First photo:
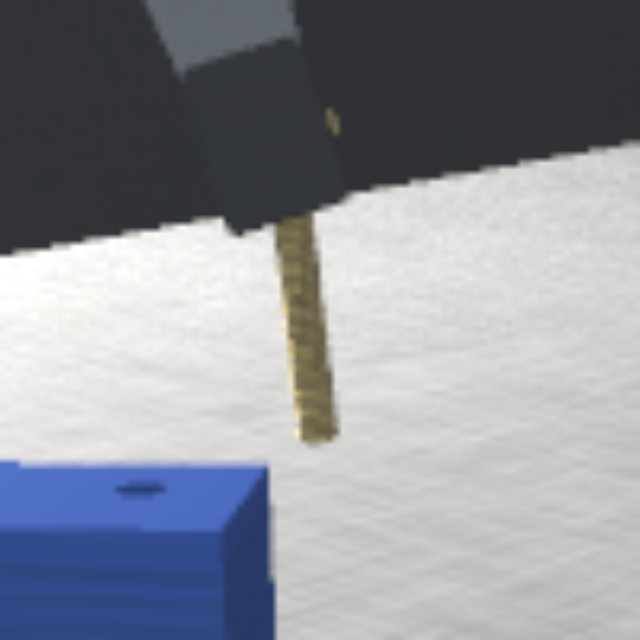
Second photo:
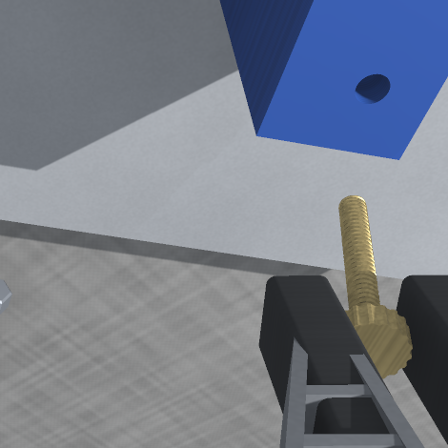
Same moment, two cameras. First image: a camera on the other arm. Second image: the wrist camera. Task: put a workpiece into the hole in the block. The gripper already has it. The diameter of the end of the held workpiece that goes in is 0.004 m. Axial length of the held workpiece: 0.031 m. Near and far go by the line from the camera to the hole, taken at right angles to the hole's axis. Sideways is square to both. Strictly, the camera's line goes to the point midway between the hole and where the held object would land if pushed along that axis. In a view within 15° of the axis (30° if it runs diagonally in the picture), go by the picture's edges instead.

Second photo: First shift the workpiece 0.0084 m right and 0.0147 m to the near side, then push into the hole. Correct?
No. Tilt the workpiece's tail end 7 deg right and 9 deg to the far side, pivoting on its tip. Then make that move, and guide it straight in.

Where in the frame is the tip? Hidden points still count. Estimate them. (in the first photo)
(318, 435)

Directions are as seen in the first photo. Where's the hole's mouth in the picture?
(141, 489)

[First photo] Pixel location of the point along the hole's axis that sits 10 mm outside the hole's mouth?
(135, 386)

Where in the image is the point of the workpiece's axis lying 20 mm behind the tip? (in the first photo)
(295, 238)

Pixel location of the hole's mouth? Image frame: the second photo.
(372, 89)

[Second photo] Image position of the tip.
(352, 205)

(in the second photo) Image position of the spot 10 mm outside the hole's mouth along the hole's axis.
(392, 130)

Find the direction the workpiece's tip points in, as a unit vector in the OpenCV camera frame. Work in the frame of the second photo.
[0.19, -0.64, 0.75]

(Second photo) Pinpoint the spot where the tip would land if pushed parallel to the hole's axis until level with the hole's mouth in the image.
(345, 186)

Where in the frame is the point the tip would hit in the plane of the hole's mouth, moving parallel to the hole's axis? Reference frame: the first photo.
(320, 481)
